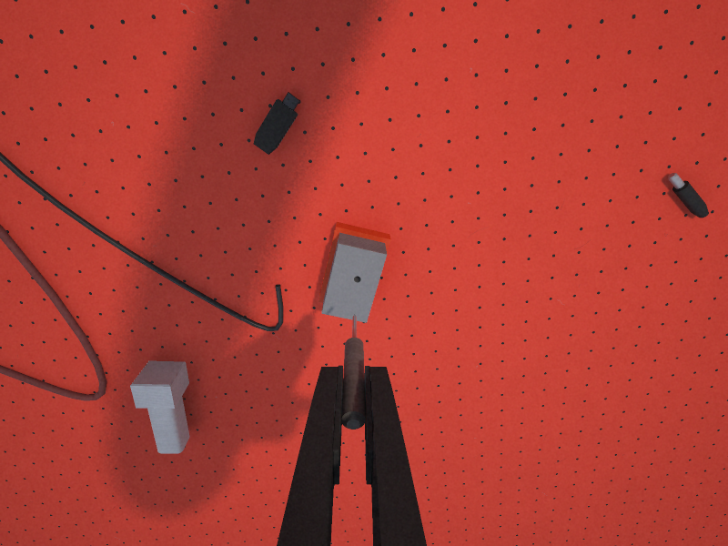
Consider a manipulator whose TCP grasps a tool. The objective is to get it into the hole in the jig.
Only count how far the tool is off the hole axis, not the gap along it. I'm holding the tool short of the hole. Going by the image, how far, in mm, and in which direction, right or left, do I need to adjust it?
1.6 mm, right
